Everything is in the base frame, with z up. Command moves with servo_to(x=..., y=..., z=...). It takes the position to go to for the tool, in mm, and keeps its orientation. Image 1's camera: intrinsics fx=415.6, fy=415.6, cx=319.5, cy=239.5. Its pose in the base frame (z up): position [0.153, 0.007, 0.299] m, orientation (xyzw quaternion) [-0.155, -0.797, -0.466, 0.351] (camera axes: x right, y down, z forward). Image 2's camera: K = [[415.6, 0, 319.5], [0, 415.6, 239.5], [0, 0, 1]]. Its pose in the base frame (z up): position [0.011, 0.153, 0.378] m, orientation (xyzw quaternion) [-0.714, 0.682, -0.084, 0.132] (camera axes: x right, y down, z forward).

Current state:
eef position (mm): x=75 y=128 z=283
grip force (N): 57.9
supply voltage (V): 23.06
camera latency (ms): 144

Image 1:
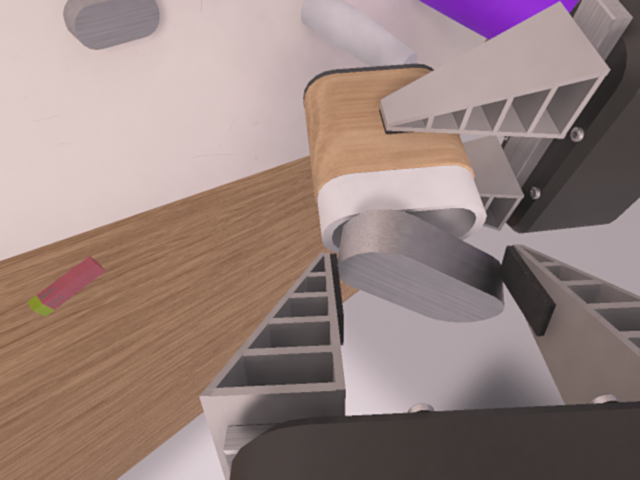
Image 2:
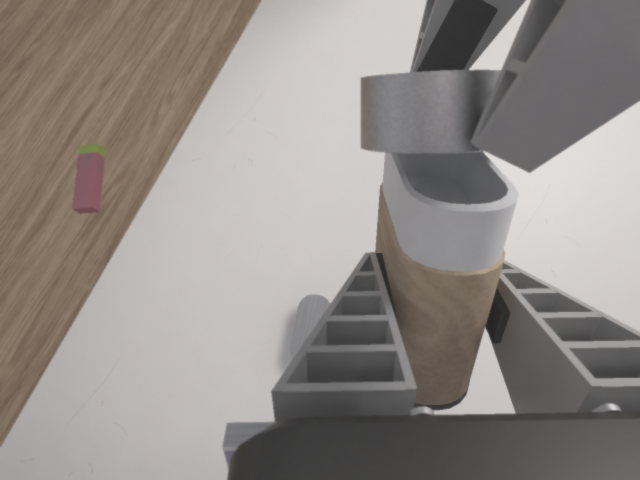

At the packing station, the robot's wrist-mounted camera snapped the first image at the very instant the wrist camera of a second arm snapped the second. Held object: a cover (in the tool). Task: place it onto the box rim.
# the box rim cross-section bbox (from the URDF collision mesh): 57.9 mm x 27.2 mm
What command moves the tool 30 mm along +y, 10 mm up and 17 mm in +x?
servo_to(x=92, y=158, z=293)

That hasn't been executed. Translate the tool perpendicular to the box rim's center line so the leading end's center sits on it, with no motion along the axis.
servo_to(x=79, y=127, z=279)
